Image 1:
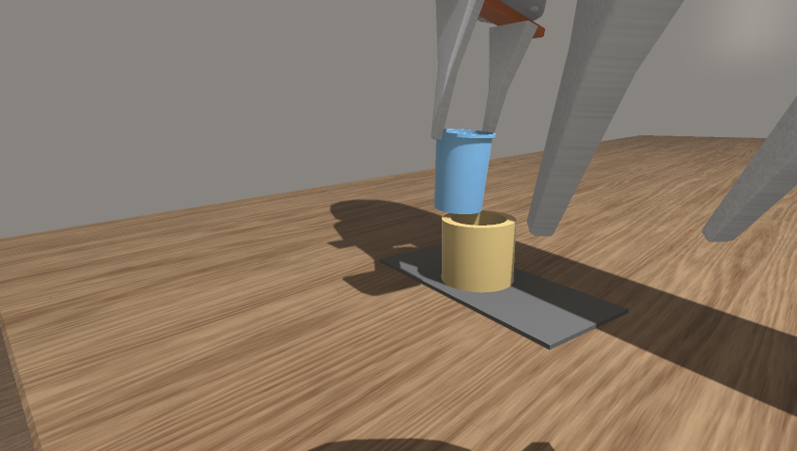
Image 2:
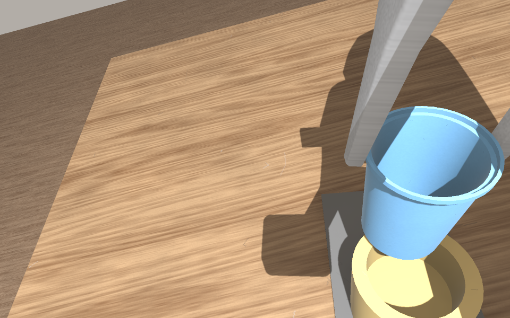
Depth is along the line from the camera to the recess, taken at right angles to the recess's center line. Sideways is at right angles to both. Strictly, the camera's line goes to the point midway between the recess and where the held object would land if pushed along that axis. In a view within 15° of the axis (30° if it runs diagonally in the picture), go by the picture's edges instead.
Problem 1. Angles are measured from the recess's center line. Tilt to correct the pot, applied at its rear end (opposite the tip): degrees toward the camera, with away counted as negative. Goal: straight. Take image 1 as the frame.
-2°
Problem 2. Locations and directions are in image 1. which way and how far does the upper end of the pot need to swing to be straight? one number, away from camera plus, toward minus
+2°
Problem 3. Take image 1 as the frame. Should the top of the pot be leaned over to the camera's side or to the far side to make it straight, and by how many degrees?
To the far side, 2 degrees.
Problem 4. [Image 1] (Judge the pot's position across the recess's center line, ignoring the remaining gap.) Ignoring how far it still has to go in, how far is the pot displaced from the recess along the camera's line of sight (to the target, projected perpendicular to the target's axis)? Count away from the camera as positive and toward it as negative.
+14.1 mm
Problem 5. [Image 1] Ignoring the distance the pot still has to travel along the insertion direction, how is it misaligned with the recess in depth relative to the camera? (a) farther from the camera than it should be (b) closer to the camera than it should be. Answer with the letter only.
a
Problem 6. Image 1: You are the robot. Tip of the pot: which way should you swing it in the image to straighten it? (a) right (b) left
a
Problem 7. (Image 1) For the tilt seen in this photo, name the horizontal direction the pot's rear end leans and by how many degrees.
Right, 4°
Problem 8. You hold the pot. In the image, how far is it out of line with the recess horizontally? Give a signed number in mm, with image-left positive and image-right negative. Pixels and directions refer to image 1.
+13.7 mm
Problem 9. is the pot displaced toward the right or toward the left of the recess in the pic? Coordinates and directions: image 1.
toward the left
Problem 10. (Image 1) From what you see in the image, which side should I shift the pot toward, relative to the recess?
The right
